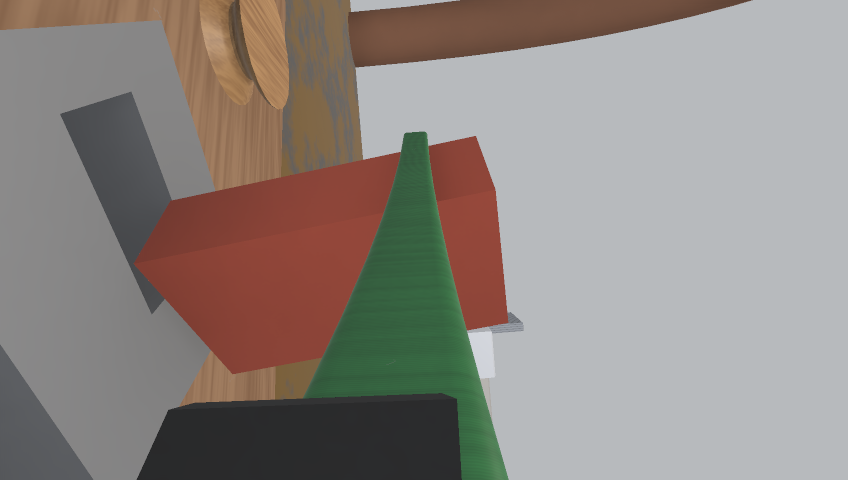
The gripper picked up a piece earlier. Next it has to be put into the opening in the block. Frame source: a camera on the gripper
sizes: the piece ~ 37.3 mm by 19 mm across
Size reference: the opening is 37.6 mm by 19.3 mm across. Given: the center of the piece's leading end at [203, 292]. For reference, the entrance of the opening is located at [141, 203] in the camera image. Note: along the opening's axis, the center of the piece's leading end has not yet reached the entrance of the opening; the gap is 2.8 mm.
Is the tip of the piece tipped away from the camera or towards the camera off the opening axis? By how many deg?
Away, 3°
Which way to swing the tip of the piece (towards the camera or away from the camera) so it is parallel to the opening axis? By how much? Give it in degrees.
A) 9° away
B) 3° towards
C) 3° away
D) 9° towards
B
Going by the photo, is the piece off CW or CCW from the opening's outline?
It's off 13° CCW.
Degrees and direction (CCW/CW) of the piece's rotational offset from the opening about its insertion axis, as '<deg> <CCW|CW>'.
13 CCW
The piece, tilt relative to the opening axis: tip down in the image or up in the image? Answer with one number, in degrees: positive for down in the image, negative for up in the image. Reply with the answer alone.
7
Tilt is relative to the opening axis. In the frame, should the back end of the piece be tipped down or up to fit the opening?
down
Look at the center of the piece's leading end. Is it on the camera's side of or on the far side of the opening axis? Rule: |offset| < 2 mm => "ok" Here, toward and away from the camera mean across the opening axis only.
Far side
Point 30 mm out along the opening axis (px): [299, 190]
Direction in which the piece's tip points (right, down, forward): [-0.98, 0.20, 0.06]
